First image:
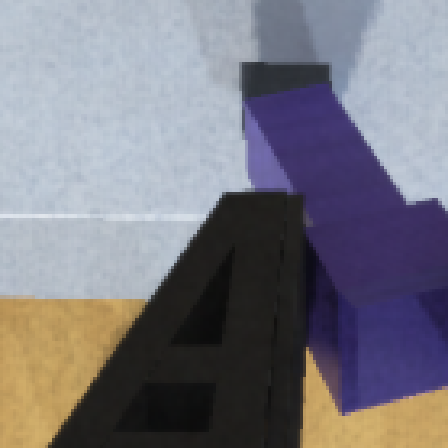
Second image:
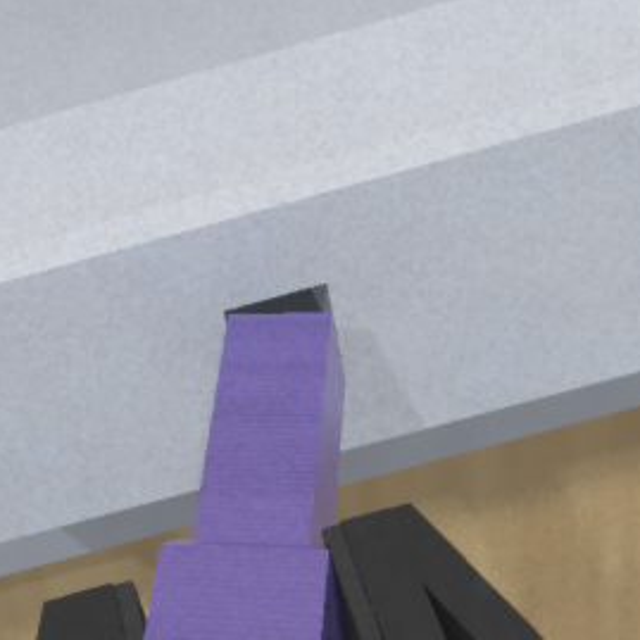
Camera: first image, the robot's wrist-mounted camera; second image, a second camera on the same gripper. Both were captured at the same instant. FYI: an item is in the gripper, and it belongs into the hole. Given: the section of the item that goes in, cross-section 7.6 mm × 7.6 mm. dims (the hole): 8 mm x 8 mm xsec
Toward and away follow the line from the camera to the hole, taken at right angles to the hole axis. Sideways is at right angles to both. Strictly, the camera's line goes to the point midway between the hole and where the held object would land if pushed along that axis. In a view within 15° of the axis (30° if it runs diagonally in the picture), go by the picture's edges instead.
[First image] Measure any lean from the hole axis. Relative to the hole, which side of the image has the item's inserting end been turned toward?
Left
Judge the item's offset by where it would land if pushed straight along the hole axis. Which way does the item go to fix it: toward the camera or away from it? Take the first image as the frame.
Toward the camera, 1.1 mm.
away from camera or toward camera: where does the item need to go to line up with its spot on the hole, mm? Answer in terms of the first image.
toward camera, 1.1 mm
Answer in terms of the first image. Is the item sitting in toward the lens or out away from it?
out
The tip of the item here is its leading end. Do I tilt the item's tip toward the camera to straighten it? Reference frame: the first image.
Yes.
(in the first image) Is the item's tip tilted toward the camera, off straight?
No.
